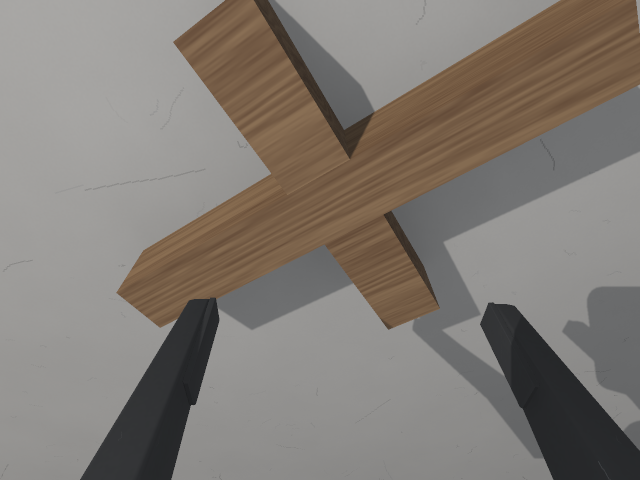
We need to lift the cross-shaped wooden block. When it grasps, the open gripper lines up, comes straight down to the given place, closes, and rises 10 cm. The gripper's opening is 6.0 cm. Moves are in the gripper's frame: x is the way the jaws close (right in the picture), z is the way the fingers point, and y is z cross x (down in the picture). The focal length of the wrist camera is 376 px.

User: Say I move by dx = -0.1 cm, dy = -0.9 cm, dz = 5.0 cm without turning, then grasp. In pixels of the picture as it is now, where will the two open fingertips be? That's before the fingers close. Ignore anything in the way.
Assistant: (246, 175) and (432, 179)

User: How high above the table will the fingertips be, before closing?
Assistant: 0.8 cm

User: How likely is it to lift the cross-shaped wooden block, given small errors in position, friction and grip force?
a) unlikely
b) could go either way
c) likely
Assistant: c

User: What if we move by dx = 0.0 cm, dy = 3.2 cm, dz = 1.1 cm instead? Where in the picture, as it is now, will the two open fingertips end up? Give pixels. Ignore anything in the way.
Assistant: (239, 358) and (440, 361)

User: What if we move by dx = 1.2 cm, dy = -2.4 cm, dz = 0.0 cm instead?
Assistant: (267, 216) and (580, 224)

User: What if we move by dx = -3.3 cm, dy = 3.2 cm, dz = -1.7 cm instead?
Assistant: (76, 459) and (336, 461)

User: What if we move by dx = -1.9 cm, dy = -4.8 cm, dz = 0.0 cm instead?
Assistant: (52, 77) and (449, 90)
